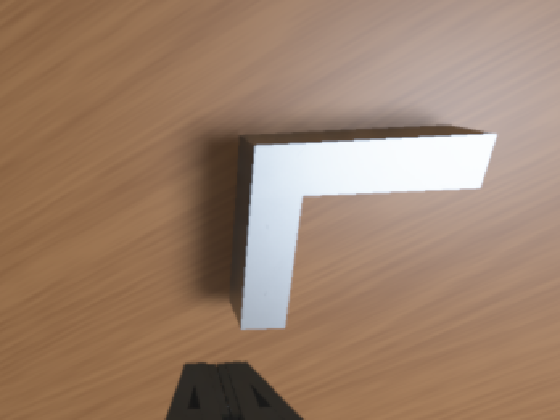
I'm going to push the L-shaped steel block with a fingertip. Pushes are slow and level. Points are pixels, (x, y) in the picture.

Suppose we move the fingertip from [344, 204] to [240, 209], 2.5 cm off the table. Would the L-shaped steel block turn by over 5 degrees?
No.
